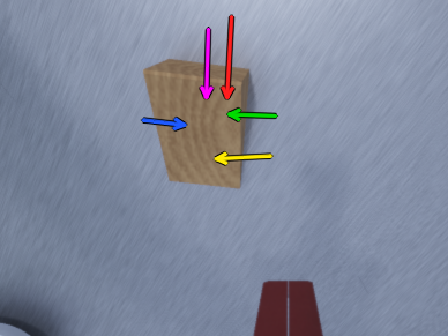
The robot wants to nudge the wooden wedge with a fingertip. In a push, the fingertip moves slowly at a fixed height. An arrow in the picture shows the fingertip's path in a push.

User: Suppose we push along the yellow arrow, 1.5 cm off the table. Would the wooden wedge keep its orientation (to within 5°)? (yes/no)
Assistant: no
